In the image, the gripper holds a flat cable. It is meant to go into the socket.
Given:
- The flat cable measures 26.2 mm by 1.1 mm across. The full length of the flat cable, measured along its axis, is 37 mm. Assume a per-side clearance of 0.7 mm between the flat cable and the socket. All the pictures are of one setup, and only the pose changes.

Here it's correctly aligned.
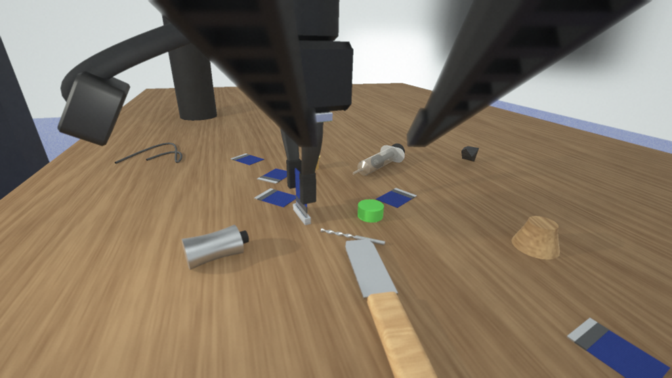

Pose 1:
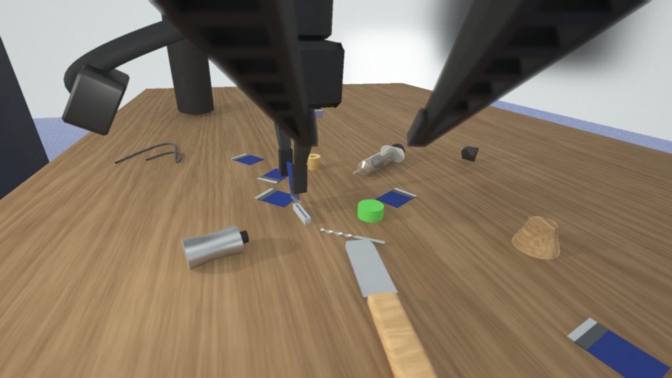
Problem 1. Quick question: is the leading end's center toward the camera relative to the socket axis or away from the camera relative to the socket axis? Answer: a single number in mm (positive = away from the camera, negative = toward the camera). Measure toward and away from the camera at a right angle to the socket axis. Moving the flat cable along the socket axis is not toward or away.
13.2
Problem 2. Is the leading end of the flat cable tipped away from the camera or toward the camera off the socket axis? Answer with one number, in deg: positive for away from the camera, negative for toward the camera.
-12
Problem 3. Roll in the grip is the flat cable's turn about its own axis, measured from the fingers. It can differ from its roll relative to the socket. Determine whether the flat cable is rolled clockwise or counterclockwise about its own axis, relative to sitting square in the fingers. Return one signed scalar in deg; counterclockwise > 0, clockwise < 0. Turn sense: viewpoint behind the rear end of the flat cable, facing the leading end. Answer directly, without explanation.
-2
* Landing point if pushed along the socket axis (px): (295,203)

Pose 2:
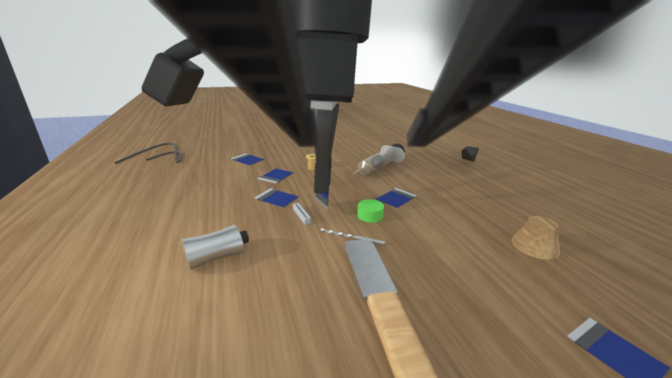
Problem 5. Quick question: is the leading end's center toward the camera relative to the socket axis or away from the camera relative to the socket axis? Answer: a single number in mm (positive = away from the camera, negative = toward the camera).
7.8
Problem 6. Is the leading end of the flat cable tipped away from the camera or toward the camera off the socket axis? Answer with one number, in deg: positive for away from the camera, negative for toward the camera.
-6
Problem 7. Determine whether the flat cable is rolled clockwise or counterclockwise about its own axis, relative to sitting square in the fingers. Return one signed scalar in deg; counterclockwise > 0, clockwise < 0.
30
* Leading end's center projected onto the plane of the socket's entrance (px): (321,206)

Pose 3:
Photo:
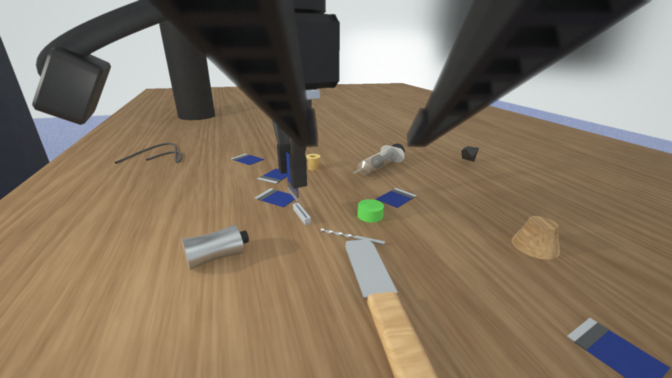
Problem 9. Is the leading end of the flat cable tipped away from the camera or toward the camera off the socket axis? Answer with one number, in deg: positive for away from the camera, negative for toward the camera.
0
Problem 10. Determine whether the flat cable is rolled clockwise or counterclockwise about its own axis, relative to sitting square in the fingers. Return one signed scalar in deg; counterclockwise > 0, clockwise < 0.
0
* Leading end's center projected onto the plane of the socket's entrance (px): (293,210)

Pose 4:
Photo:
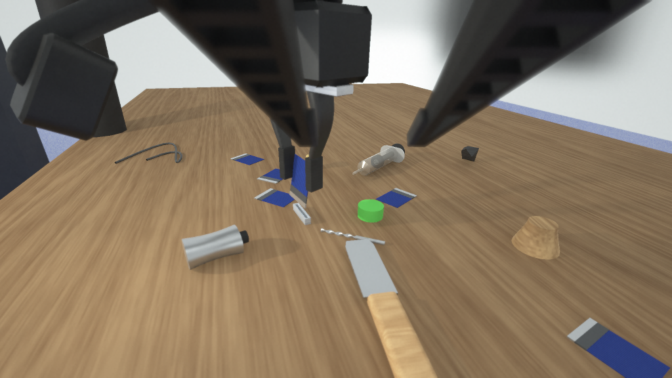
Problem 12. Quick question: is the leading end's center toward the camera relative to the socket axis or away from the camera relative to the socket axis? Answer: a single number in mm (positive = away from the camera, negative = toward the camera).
-19.0
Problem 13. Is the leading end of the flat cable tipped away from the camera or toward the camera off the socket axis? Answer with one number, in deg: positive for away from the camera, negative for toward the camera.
-2
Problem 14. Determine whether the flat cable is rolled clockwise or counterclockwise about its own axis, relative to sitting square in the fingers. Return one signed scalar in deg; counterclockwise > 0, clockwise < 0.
-10
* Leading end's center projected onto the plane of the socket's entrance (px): (298,221)

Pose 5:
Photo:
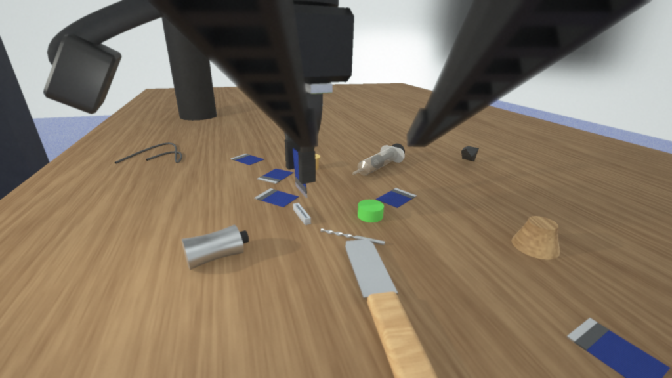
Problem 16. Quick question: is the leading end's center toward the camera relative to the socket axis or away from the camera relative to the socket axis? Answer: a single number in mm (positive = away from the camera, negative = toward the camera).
0.2
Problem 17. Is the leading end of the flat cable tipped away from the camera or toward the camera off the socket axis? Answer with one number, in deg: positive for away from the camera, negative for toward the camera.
1
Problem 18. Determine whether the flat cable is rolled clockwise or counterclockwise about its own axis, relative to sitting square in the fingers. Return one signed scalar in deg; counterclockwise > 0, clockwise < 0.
0
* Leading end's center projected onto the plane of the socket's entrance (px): (301,210)

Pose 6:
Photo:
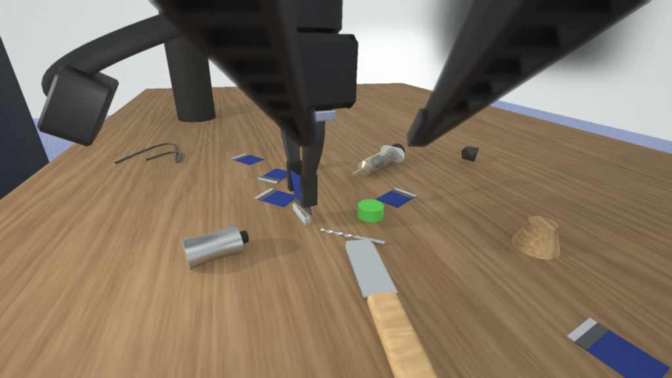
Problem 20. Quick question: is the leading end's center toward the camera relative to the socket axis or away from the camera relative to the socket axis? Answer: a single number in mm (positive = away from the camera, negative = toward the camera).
-10.9
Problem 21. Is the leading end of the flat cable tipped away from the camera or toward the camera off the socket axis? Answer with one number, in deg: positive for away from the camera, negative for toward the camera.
8
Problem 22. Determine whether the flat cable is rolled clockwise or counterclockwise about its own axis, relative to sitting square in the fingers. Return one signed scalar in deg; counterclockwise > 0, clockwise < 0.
10
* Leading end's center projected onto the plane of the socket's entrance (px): (303,216)

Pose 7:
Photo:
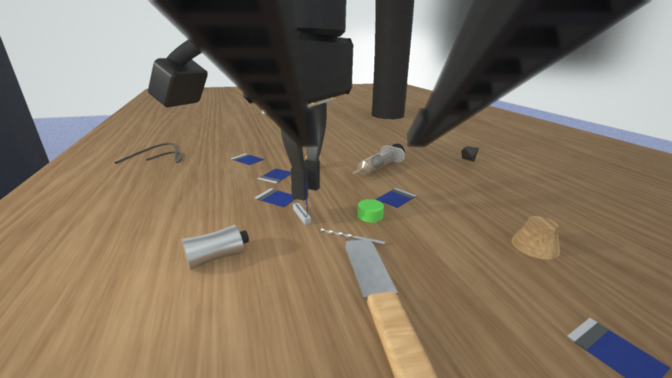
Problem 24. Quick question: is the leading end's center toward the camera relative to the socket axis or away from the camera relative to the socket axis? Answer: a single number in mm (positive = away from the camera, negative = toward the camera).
-5.6
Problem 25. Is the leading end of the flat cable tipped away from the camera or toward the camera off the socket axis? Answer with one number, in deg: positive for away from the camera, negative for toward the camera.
-2
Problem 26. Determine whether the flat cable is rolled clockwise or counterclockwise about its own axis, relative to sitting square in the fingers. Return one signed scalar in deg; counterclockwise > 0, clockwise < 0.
30
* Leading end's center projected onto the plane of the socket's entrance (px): (306,213)
